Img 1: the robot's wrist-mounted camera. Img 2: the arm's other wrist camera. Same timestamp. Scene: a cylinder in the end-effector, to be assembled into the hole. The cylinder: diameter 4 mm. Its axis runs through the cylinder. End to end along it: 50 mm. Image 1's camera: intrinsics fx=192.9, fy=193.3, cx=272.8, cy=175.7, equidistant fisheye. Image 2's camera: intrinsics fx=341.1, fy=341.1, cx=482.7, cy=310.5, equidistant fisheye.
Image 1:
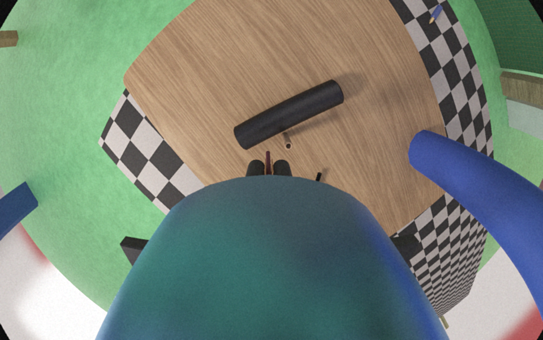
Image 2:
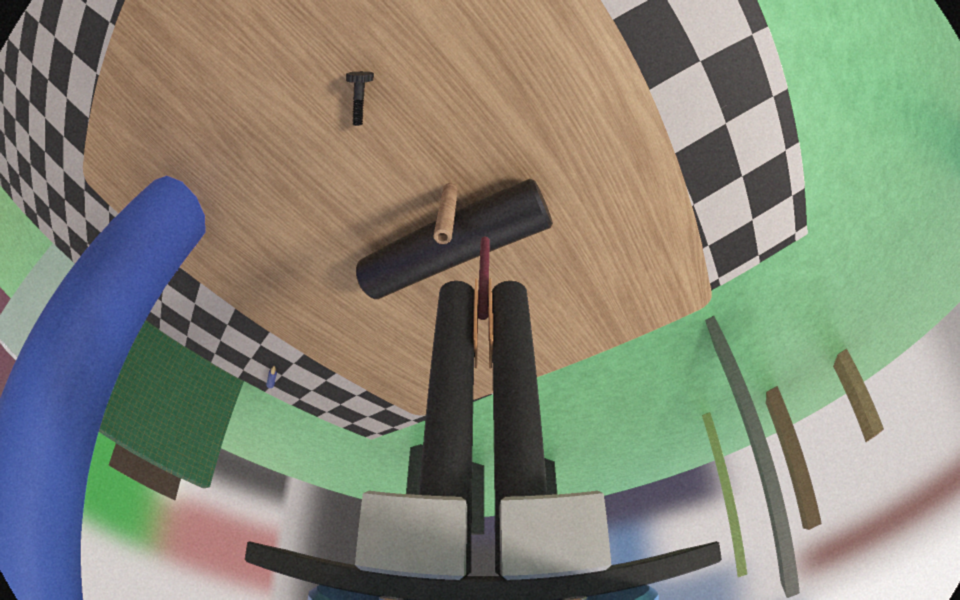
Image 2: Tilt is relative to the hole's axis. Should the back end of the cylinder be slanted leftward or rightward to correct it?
It should be slanted rightward.
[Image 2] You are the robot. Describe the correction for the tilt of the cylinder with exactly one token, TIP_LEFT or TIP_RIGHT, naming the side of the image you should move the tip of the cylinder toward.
TIP_LEFT
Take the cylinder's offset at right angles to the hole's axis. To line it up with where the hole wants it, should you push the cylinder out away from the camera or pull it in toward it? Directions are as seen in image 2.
Push out
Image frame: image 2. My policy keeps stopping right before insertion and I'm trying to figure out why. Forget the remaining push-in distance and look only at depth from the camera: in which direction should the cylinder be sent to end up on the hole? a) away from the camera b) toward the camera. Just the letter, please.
a
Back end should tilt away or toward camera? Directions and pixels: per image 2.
away
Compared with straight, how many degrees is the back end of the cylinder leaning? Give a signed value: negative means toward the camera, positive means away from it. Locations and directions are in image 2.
-5°
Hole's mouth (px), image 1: (288, 146)
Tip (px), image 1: (267, 152)
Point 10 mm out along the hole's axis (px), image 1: (289, 149)
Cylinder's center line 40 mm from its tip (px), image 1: (268, 172)
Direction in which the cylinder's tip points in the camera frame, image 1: [-0.04, -0.49, 0.87]
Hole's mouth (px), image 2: (442, 237)
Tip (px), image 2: (485, 240)
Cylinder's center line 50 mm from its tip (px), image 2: (482, 315)
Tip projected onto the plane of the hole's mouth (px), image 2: (485, 229)
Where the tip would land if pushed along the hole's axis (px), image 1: (267, 150)
